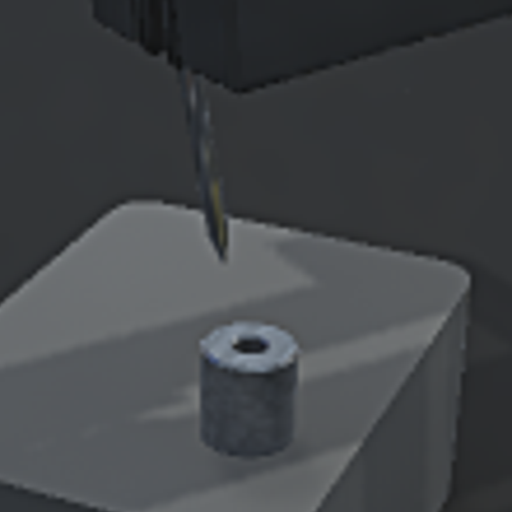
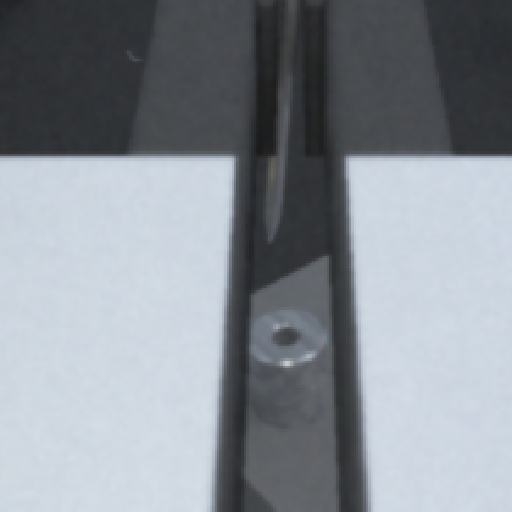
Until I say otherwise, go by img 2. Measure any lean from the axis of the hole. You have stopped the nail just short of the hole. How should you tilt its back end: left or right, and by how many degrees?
Left, 8.8°
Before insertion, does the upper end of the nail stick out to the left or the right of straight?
right
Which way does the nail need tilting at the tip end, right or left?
Right
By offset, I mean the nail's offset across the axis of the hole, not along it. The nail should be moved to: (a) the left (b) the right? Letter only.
b
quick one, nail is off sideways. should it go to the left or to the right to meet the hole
to the right
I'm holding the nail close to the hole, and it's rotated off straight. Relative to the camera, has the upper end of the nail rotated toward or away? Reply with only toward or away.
away
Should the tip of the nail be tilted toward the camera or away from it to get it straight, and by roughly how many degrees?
Away from the camera, 6.9°
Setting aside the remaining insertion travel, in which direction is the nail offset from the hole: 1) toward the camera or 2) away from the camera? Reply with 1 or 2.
2
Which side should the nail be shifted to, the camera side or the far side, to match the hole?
The camera side, 4.3 mm.
